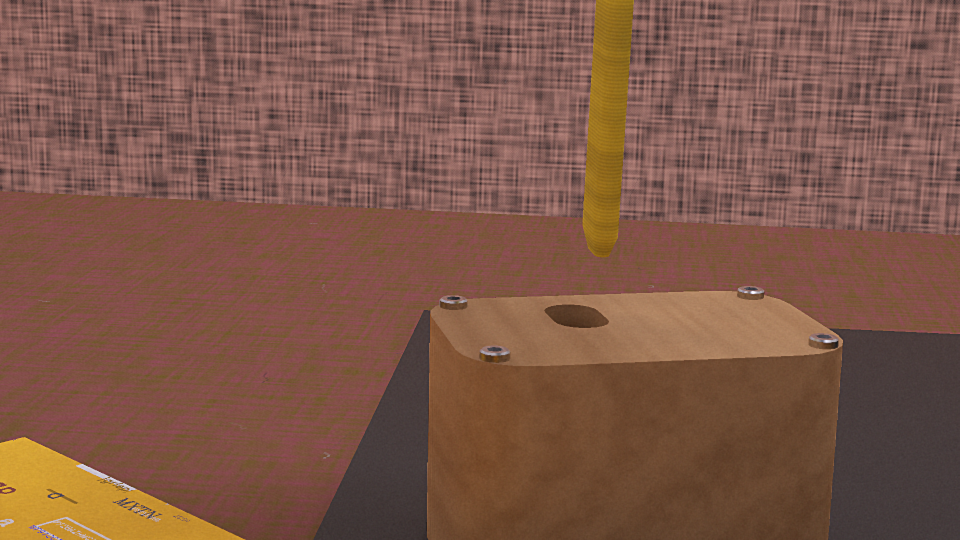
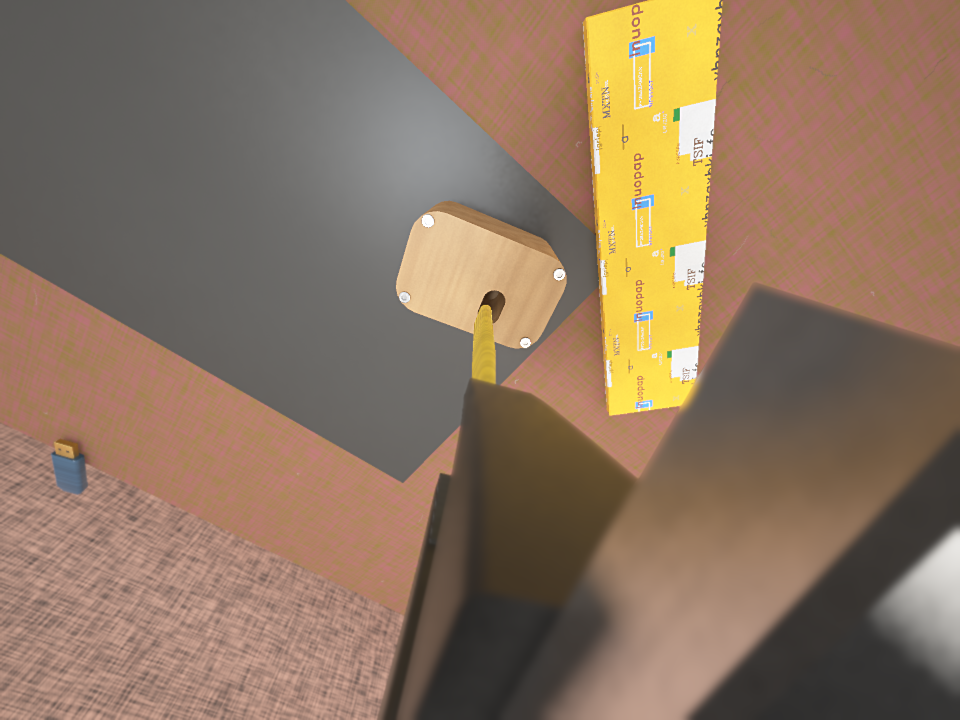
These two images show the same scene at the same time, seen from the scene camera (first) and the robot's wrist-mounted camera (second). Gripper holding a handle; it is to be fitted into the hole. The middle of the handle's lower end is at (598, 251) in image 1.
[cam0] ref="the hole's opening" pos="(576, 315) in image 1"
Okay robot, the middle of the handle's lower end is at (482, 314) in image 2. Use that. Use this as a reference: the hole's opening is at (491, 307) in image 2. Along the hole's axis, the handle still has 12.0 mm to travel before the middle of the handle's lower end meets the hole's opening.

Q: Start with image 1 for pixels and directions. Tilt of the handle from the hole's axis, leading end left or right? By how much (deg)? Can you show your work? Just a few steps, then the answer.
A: Leading end at (598, 251)
30 mm back along its center line: (608, 91)
If it were straight, that would be at (605, 89)
The difference has a component of 3.7 px right
At about 5.6 px/mm, that's 3.7 / 5.6 = 0.7 mm
Its tail end leans asin(0.7 / 30) = 1° that way, so its leading end points left
So: Left, 1°

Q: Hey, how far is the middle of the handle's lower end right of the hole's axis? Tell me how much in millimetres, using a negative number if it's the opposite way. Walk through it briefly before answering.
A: Leading end at (598, 251), hole at (576, 315)
Gap along the axis ≈ 12.0 mm
Pushed straight in, it lands at (596, 315)
Its miss has a component of 19.6 px right
Scale that way ≈ 5.41 px/mm
Offset = 19.6 / 5.41 = 3.6 mm
So: 3.6

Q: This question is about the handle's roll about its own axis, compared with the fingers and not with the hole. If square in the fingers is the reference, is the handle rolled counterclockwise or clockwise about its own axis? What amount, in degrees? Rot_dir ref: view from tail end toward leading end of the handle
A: Clockwise, 5°

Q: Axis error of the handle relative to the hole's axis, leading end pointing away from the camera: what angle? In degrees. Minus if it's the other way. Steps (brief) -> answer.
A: Leading end at (598, 251)
30 mm back along its center line: (608, 91)
If it were straight, that would be at (605, 89)
The difference has a component of 1.8 px closer to the camera
At about 0.7 px/mm, that's 1.8 / 0.7 = 2.6 mm
Its tail end leans asin(2.6 / 30) = 5° that way, so its leading end points farther from the camera
So: 5
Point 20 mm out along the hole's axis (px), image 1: (580, 209)
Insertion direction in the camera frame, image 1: [-0.02, 0.97, 0.23]
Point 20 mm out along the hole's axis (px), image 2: (490, 324)
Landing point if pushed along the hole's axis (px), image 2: (483, 305)

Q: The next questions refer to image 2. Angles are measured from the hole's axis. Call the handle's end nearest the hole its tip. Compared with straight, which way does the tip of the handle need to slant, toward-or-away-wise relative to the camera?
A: Toward the camera

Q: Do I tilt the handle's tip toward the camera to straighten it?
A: Yes.

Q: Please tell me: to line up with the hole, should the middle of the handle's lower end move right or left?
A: Right

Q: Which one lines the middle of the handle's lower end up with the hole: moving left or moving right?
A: Right
